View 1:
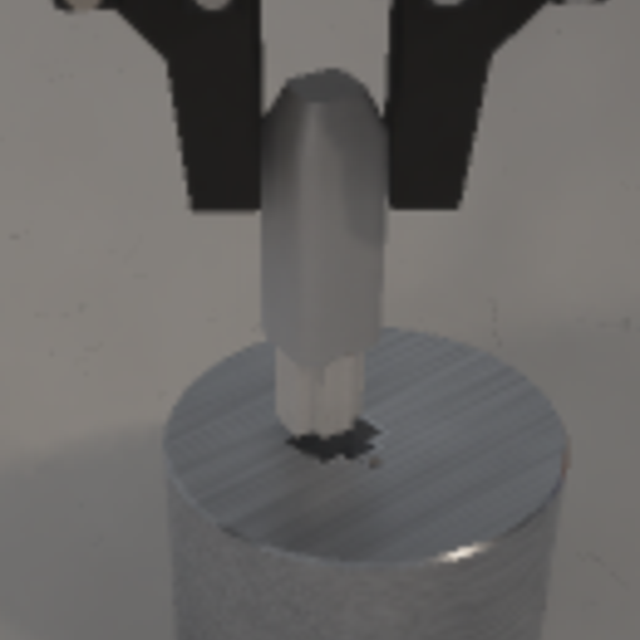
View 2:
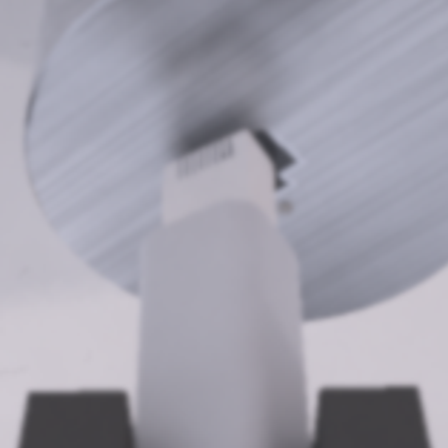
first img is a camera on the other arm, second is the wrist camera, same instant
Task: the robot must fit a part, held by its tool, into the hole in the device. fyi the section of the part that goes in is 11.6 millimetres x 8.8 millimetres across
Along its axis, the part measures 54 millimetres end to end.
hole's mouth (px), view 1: (338, 437)
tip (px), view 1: (318, 416)
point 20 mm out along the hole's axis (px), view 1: (342, 328)
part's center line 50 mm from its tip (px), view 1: (325, 114)
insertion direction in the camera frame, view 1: [0.03, 0.74, 0.68]
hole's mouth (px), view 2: (242, 169)
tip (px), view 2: (218, 164)
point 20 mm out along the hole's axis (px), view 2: (247, 287)
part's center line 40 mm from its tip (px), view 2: (223, 431)
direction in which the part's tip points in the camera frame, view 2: [0.01, -0.76, 0.65]
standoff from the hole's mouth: 2.0 mm
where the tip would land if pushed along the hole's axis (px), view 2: (218, 153)
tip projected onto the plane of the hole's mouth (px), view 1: (318, 427)
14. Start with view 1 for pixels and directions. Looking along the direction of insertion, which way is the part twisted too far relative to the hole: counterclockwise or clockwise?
clockwise
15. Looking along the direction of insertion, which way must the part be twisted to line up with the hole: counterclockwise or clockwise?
counterclockwise
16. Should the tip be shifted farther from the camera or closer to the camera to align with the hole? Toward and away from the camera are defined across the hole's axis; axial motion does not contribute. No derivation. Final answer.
closer
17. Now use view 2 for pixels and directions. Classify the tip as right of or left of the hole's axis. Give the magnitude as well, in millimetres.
left, 3.0 mm
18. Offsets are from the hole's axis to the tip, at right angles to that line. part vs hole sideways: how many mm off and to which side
3.0 mm, left
